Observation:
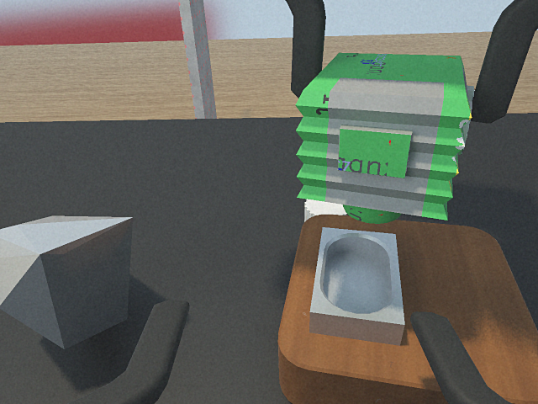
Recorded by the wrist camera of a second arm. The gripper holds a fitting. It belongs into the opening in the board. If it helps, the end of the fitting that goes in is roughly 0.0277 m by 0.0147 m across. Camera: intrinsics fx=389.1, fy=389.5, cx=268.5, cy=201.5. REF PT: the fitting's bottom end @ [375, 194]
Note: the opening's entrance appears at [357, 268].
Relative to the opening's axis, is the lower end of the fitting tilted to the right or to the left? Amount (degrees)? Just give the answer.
1° right

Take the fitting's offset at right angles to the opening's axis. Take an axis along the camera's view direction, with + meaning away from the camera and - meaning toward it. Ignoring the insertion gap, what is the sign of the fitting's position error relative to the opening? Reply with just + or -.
+

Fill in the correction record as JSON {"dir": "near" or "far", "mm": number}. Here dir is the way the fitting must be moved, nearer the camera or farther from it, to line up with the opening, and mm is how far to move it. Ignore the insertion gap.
{"dir": "near", "mm": 2.8}

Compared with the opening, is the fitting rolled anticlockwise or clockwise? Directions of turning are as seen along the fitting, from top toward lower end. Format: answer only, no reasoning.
clockwise

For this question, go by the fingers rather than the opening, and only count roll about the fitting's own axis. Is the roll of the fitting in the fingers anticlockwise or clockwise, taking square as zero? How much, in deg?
0°

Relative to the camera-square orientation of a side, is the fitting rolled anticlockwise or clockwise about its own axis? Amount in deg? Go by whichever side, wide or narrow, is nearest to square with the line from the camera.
4° clockwise
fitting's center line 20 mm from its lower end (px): [384, 120]
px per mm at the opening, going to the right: 3.6
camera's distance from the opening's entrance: 11.6 cm
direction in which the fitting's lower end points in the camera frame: [0.05, 0.84, 0.54]
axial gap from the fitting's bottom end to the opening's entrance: 23.9 mm
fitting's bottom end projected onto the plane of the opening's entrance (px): [366, 263]
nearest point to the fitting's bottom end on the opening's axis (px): [365, 199]
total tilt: 1°
